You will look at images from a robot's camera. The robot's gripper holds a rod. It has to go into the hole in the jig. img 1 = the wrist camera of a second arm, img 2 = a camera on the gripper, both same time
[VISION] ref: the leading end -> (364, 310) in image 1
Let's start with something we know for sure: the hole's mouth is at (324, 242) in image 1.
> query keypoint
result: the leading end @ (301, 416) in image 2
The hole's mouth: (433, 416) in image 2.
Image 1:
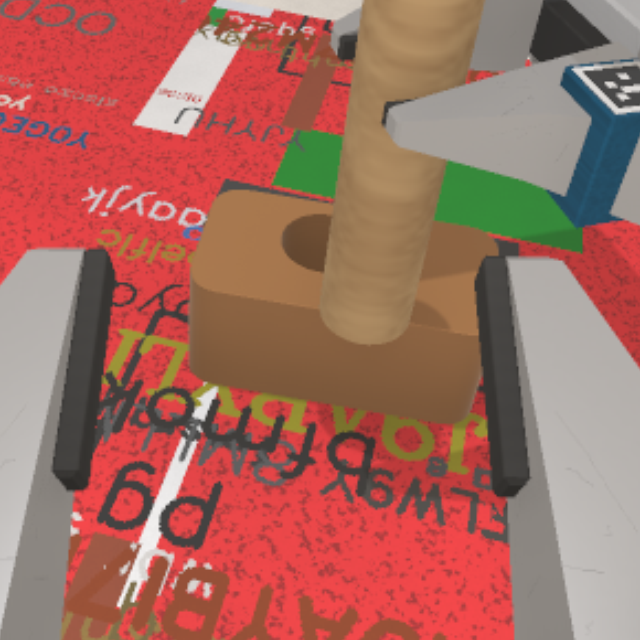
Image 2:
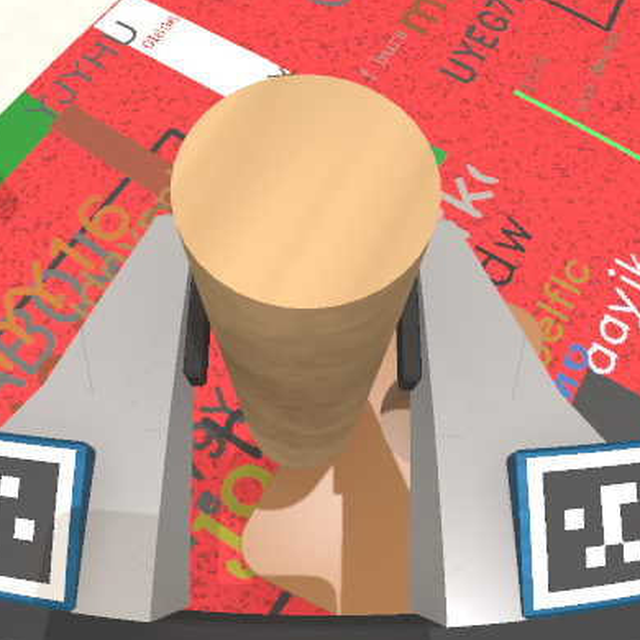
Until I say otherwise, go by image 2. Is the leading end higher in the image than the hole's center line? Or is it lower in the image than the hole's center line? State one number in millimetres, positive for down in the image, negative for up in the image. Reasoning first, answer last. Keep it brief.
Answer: Leading end at (301, 416), hole at (433, 416)
Gap along the axis ≈ 2.7 mm
Pushed straight in, it lands at (301, 418)
Its miss has a component of 0.2 px down in the image
Scale that way ≈ 4.46 px/mm
Offset = 0.2 / 4.46 = 0.0 mm
Answer: 0.0

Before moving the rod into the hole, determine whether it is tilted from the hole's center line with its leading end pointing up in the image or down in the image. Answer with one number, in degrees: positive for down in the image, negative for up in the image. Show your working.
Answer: Leading end at (301, 416)
50 mm back along its center line: (302, 347)
If it were straight, that would be at (302, 347)
The difference has a component of 0.0 px down in the image
At about 6.55 px/mm, that's 0.0 / 6.55 = 0.0 mm
Its tail end leans asin(0.0 / 50) = 0° that way
Answer: 0
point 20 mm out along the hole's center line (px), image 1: (332, 185)
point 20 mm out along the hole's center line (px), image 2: (452, 396)
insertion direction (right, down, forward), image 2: [-0.02, 0.52, 0.86]
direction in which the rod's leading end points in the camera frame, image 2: [-0.02, 0.52, 0.86]
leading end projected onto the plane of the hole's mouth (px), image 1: (363, 317)

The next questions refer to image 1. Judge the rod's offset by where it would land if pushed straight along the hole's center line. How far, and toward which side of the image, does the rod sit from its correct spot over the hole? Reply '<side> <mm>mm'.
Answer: right 13.2mm

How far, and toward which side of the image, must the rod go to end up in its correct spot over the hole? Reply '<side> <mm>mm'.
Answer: left 13.2mm
